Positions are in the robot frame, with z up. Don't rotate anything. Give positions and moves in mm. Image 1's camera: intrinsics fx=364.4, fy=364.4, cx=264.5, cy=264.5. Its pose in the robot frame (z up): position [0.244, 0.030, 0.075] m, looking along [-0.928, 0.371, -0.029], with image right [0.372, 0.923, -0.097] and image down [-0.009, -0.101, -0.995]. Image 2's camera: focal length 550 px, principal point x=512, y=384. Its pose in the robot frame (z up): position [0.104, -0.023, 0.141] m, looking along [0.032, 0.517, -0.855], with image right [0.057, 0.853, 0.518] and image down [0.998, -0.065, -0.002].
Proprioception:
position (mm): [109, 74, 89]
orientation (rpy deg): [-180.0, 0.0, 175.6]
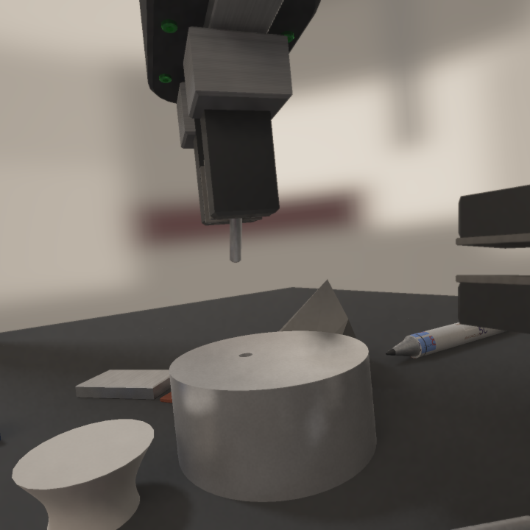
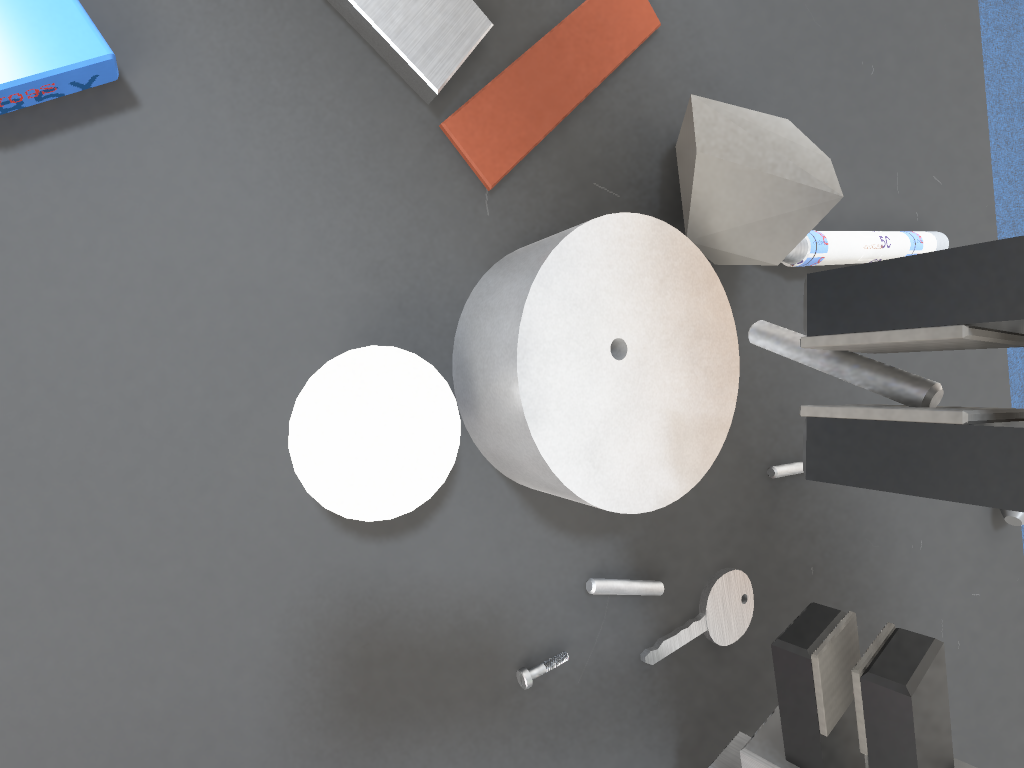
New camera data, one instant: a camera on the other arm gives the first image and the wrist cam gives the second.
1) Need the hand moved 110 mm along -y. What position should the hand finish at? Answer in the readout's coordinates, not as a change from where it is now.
[109, -36, 89]
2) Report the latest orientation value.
[-180.0, 0.0, 175.6]
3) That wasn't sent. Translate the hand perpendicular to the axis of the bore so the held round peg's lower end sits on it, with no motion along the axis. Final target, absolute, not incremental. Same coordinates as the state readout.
[110, 74, 89]
